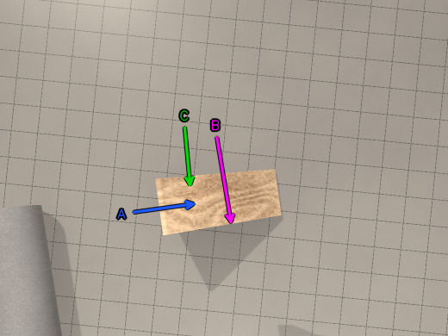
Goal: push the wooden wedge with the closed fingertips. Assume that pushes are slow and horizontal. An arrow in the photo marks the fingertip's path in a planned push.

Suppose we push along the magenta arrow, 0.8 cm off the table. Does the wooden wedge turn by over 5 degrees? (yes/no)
yes

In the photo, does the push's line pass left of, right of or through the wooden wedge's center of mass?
Right of it

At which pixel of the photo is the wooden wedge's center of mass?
[209, 201]

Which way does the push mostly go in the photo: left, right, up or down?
down

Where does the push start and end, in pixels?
From [216, 137] to [230, 221]
